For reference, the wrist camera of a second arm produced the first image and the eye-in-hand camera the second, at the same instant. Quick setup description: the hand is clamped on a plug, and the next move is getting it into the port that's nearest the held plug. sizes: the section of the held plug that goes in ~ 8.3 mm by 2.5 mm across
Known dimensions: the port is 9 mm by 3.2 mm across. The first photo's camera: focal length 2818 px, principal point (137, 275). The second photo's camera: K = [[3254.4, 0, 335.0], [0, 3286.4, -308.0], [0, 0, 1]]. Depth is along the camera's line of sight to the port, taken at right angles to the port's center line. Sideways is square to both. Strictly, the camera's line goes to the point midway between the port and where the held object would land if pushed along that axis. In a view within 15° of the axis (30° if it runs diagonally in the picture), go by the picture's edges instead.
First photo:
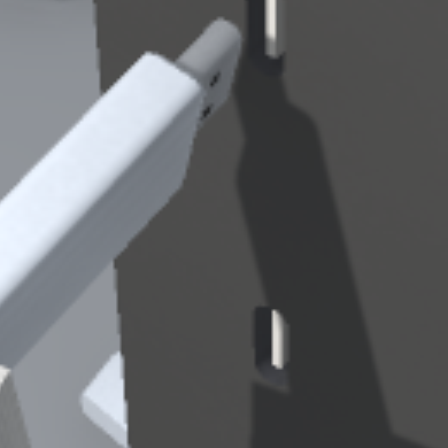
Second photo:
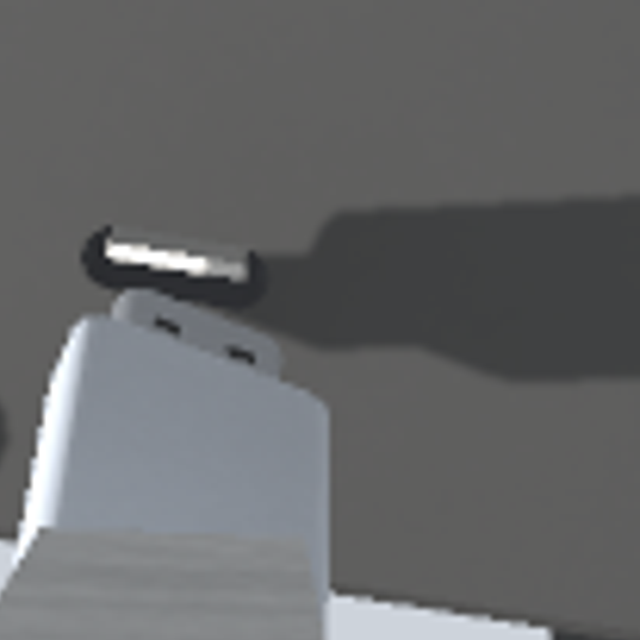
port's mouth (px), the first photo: (265, 28)
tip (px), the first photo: (222, 58)
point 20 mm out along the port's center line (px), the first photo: (100, 203)
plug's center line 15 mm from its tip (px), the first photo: (99, 188)
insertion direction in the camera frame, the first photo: [0.57, -0.62, 0.54]
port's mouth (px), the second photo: (175, 268)
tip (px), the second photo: (197, 333)
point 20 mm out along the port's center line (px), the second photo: (150, 465)
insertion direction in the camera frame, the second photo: [0.00, -0.24, 0.97]
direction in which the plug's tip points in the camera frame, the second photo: [0.00, -0.24, 0.97]
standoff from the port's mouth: 3 mm
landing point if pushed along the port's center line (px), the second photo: (200, 307)
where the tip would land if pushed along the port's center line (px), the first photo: (244, 35)
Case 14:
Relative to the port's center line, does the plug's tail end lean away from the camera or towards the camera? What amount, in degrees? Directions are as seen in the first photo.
0.0 deg
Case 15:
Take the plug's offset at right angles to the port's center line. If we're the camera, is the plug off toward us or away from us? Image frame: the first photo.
away from us
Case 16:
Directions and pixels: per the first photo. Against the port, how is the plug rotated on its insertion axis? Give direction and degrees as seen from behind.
Clockwise 12.7°
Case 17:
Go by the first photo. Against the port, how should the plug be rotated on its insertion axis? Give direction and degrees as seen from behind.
Anticlockwise 12.7°
